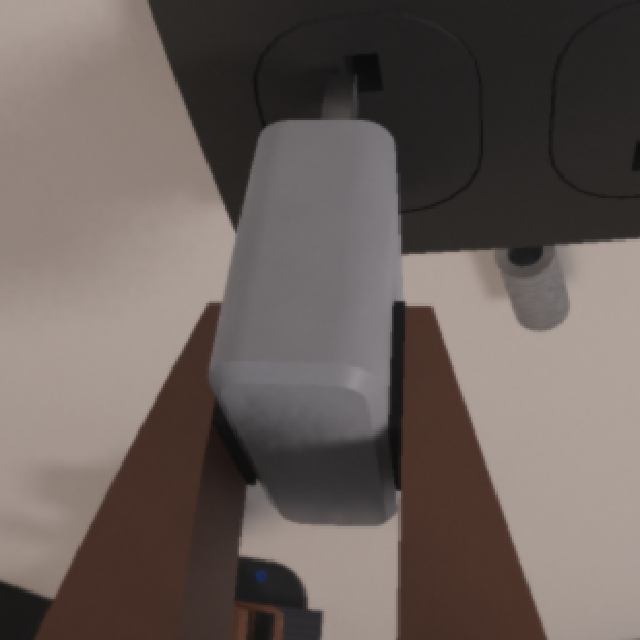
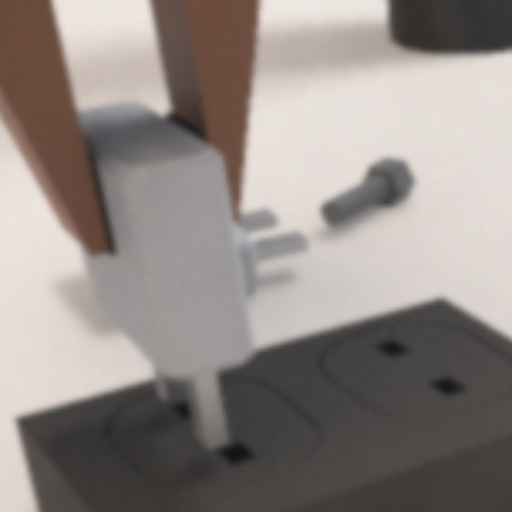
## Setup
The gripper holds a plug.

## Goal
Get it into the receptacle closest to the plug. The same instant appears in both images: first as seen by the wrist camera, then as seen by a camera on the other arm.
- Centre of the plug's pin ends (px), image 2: [192, 420]
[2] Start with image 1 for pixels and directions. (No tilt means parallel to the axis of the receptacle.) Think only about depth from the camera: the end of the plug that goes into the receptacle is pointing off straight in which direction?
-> Away from the camera
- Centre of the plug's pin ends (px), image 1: [349, 144]
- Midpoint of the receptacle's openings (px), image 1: [372, 125]
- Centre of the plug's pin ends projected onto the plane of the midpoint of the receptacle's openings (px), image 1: [350, 128]
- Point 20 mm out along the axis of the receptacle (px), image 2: [197, 334]
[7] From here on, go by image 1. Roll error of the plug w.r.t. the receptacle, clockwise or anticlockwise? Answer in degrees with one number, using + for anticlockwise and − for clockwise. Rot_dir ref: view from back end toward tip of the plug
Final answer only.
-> -4
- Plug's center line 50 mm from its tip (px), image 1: [319, 437]
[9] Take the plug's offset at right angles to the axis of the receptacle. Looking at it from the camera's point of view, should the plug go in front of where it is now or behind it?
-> front
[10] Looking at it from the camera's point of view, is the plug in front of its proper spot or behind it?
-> behind
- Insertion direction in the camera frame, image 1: [-0.03, -0.74, 0.67]
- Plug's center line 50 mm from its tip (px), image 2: [138, 157]
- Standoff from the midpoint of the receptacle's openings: 4 mm
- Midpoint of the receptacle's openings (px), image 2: [212, 430]
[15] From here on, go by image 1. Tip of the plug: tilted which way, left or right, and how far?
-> 2° to the right
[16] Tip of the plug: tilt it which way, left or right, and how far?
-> 2° to the left
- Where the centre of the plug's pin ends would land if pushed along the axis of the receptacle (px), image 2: [195, 436]
